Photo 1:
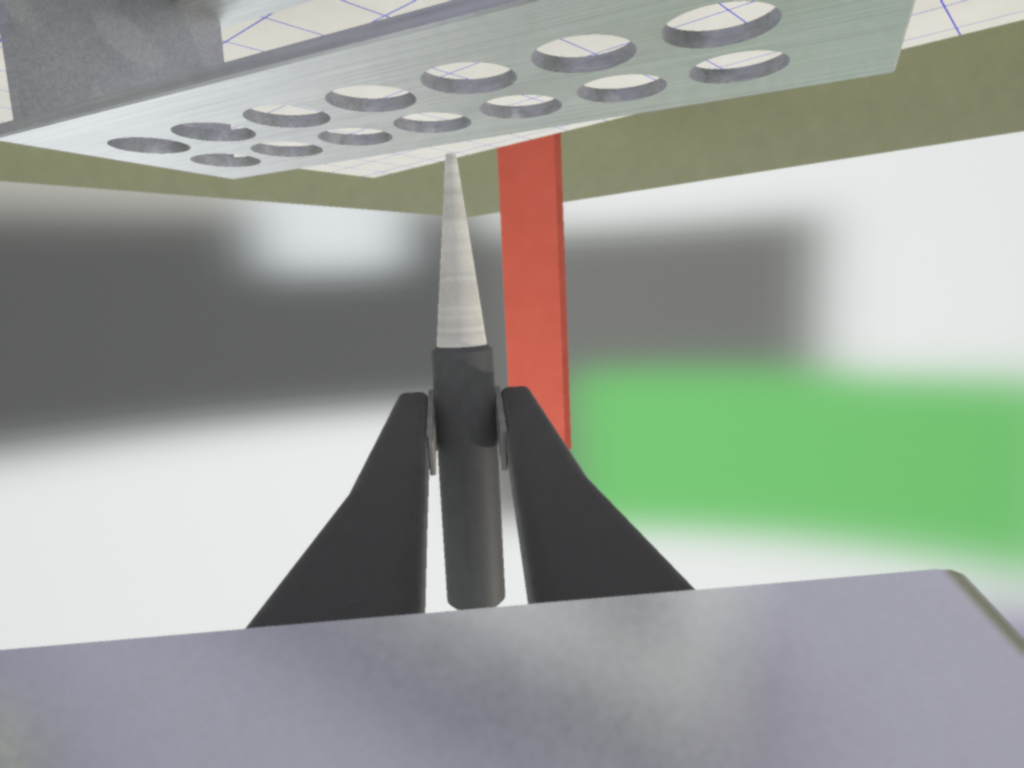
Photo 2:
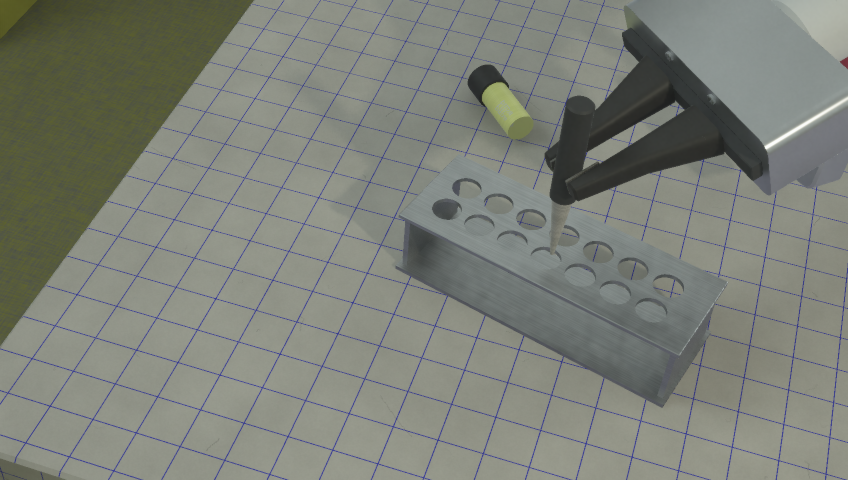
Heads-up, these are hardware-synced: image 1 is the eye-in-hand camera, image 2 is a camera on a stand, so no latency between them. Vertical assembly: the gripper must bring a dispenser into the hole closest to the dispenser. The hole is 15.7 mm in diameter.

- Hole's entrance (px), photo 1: [432, 123]
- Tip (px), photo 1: [450, 153]
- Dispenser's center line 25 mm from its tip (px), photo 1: [457, 278]
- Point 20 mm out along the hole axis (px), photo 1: [439, 225]
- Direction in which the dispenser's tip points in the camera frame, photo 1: [-0.04, -0.99, -0.14]
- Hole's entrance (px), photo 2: [545, 257]
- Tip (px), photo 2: [551, 253]
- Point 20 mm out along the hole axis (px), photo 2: [551, 229]
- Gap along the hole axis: 0.6 cm
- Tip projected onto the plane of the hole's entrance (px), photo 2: [550, 261]
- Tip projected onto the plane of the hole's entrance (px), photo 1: [448, 122]
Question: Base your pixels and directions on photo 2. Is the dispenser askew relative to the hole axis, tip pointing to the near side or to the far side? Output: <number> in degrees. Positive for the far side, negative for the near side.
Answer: 0
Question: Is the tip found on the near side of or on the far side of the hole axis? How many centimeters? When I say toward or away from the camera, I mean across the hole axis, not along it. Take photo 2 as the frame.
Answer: 0.2 cm to the near side
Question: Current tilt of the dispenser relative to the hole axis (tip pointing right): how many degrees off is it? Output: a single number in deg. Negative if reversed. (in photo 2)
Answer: 0
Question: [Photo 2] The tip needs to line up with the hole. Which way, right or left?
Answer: Left
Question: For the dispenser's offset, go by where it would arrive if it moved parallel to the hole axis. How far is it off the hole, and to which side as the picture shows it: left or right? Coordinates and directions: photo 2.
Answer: 3 mm to the right
